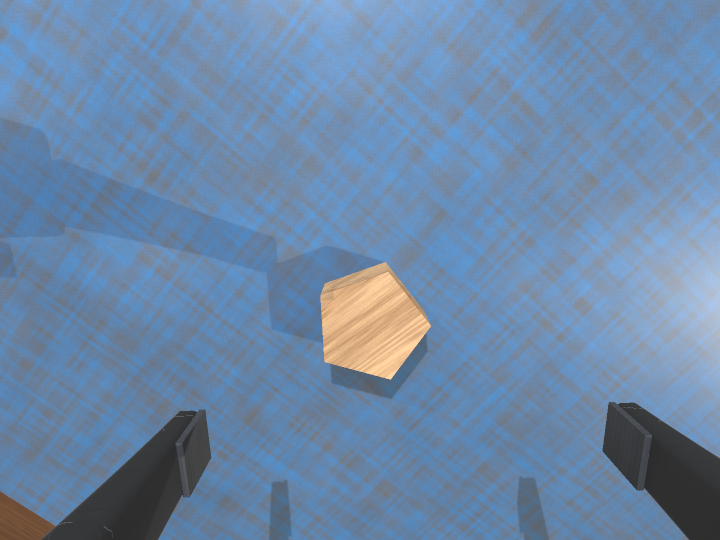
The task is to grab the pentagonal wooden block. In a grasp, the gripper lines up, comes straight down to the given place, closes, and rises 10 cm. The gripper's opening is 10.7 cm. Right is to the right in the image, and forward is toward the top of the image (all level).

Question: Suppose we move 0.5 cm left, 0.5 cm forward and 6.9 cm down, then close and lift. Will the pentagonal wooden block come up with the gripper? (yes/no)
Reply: yes

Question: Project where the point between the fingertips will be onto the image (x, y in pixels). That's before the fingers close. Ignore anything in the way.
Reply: (378, 321)
